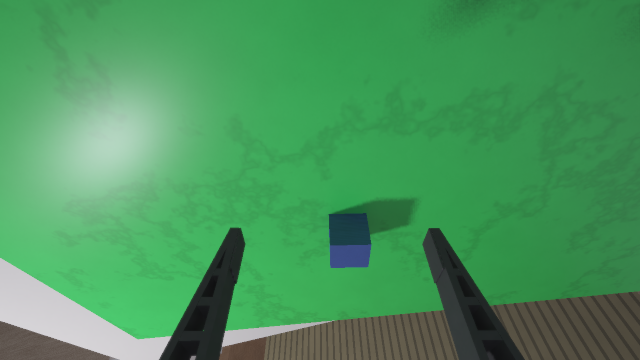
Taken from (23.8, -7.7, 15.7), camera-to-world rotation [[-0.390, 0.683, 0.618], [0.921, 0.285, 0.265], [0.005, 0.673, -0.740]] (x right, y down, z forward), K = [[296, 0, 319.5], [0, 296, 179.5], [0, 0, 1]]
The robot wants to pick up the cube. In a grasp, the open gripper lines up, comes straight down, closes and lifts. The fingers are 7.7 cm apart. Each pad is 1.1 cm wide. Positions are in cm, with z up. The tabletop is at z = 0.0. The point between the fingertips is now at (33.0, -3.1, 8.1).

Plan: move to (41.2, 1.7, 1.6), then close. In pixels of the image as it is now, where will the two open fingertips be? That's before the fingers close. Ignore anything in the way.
(294, 242) and (390, 242)

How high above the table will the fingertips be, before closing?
1.6 cm

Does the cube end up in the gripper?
Yes.

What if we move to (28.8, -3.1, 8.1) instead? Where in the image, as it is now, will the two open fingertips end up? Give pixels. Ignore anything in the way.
(271, 165) and (500, 166)

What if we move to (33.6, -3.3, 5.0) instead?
(247, 193) and (398, 193)

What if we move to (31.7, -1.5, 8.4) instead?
(287, 233) and (479, 233)

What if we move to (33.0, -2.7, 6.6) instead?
(256, 212) and (423, 212)

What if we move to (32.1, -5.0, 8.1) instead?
(199, 211) and (398, 211)

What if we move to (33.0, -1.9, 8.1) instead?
(270, 242) and (447, 242)

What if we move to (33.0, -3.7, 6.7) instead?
(236, 208) and (406, 209)

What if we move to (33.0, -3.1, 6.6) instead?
(249, 209) and (416, 210)
